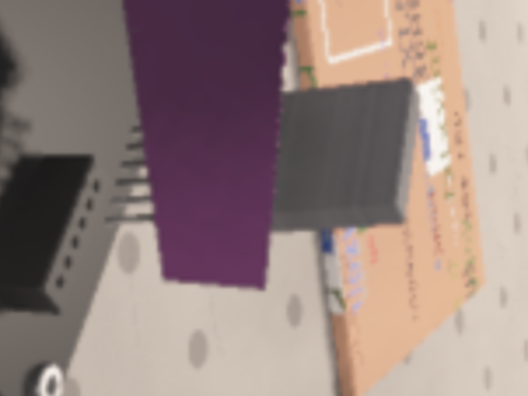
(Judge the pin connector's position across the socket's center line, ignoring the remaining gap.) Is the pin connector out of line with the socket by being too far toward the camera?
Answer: No
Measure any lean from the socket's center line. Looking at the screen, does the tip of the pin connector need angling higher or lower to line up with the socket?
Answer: Higher
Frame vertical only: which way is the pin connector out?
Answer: Toward the top
